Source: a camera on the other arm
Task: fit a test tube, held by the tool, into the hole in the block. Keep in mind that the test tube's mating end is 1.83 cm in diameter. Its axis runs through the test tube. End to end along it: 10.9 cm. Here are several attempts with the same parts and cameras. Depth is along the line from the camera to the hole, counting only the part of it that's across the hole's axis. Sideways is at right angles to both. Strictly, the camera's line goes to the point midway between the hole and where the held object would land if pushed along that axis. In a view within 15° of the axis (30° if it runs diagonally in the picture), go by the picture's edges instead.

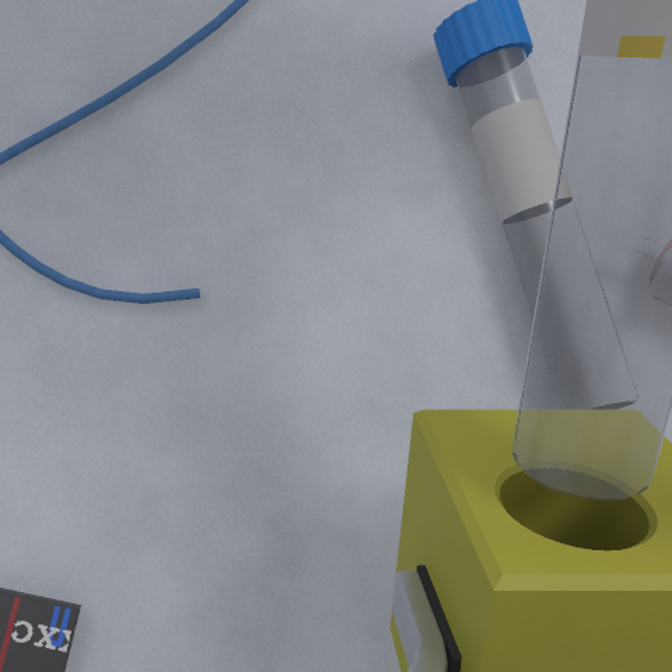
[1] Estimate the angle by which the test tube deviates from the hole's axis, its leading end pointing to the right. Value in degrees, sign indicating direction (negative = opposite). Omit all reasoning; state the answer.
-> 0
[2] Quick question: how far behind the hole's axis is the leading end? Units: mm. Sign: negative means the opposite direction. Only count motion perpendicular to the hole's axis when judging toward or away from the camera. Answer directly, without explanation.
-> +0.1

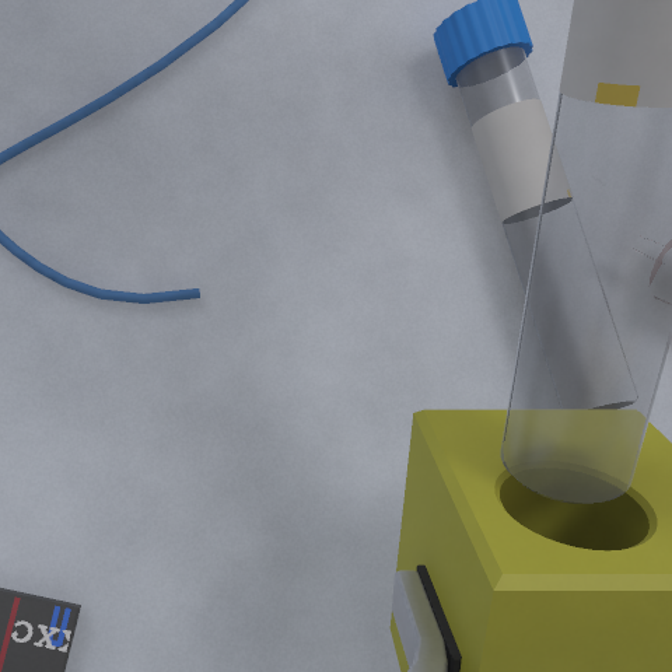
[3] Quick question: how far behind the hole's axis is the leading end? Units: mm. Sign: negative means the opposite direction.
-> +5.2

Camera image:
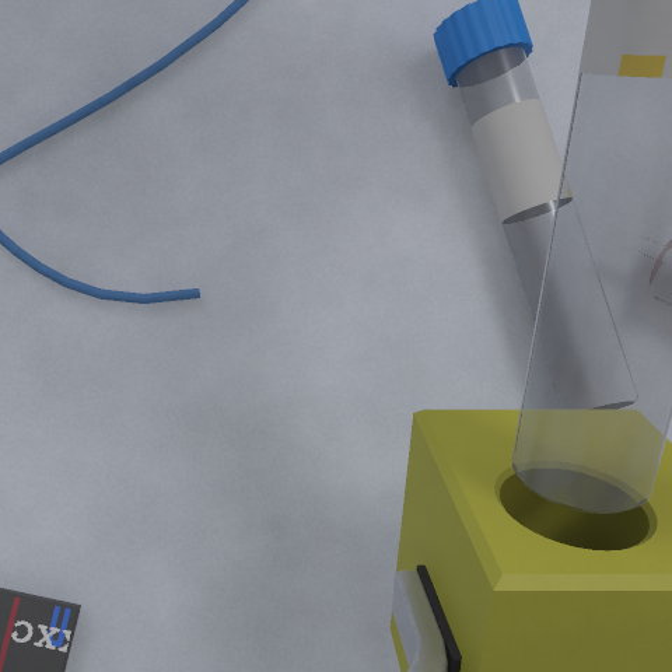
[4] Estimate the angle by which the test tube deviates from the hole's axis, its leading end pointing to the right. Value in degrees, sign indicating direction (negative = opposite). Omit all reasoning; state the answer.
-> 0
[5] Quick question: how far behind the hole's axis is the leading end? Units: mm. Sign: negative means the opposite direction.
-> 0.0

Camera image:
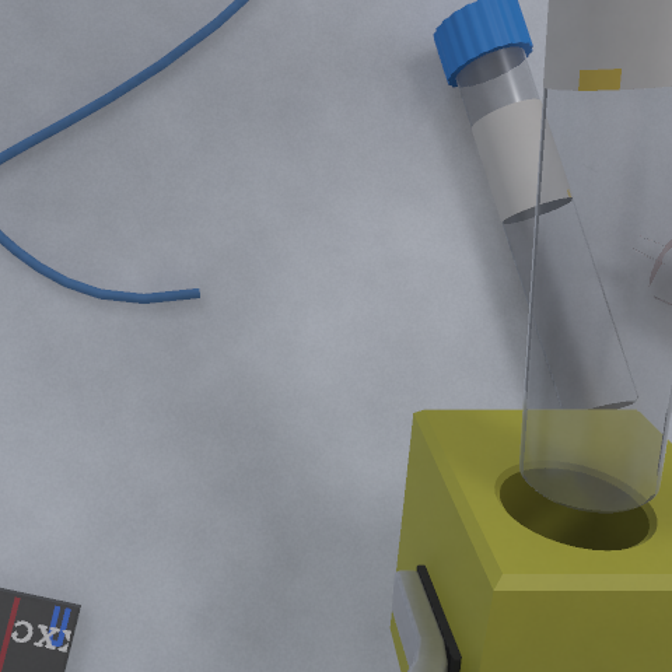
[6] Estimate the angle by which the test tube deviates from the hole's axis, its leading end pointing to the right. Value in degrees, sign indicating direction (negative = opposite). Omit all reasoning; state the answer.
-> +5
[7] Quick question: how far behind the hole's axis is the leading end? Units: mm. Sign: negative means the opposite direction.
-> +1.8

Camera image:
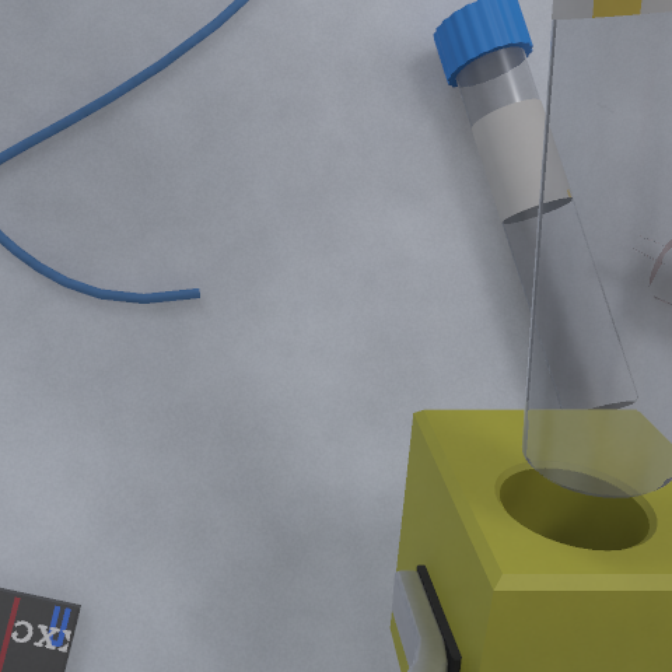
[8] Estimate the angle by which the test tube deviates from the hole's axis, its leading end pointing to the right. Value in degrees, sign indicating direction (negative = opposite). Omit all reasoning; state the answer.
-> +5
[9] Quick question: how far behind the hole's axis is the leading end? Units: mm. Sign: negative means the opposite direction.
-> -5.6

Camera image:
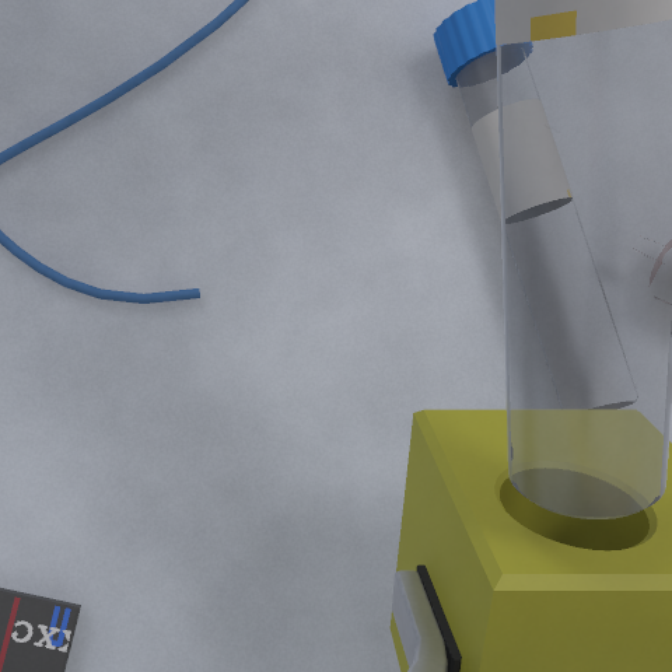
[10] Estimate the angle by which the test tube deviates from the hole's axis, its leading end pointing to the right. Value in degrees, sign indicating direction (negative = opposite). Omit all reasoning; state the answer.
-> +9
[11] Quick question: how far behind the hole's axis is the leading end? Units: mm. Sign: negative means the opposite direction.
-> -9.3
